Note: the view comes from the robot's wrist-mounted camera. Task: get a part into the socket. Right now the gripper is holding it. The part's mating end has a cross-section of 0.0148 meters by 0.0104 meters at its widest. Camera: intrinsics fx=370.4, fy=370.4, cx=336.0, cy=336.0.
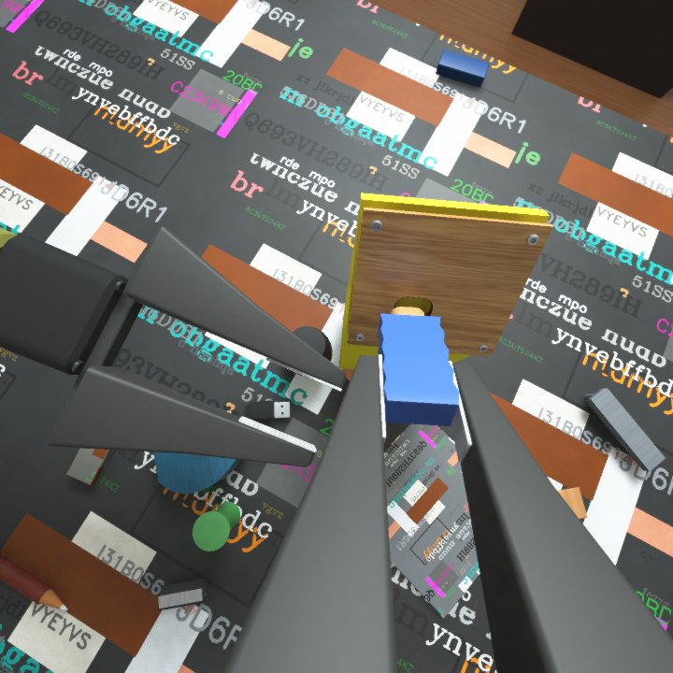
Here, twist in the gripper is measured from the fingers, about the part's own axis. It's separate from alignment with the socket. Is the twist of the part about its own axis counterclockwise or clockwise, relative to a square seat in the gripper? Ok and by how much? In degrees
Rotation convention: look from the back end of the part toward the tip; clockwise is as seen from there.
2.4° counterclockwise
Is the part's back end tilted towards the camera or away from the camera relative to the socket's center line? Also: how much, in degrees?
0.0°
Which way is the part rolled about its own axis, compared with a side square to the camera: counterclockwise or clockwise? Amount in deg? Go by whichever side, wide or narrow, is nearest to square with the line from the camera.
14.5° clockwise
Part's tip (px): (406,316)
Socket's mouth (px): (413,309)
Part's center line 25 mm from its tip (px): (412,357)
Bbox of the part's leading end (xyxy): [389, 306, 423, 325]
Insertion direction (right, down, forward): [0.06, -0.66, 0.75]
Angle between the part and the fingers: 0.0°
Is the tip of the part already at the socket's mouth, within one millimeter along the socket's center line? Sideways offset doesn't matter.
No
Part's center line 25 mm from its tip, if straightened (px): (412,357)
